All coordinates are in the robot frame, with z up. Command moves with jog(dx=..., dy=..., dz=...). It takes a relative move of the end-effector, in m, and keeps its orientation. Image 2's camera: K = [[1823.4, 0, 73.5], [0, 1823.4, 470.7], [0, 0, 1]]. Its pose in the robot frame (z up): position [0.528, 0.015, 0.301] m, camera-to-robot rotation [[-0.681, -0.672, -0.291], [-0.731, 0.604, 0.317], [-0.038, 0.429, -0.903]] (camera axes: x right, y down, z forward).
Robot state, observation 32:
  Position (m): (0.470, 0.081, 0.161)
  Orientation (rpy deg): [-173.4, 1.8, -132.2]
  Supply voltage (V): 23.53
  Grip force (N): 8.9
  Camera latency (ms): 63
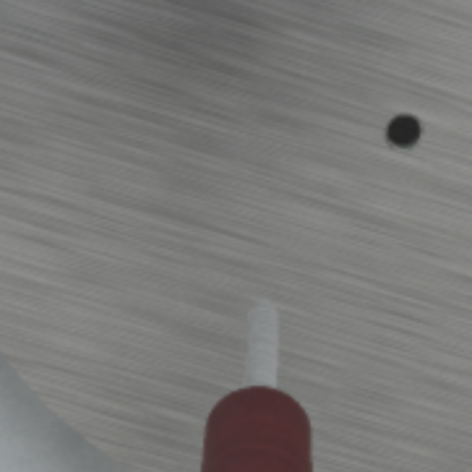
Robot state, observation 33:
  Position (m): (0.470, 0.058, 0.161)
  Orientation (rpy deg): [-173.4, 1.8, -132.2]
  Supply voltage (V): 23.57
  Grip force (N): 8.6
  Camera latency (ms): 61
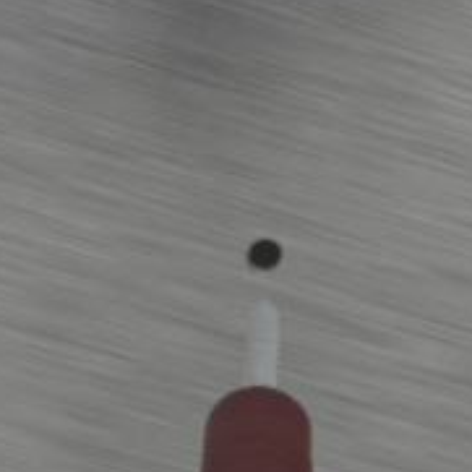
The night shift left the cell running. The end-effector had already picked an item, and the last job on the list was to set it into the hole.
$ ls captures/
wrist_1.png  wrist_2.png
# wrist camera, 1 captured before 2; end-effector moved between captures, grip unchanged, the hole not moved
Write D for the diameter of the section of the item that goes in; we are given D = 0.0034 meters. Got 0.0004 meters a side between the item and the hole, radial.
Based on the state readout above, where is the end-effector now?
(0.470, 0.058, 0.161)

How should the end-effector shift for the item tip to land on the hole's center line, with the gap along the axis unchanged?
jog(dx=-0.004, dy=0.001, dz=0.000)

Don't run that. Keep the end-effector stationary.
jog(dx=0.000, dy=0.000, dz=0.000)
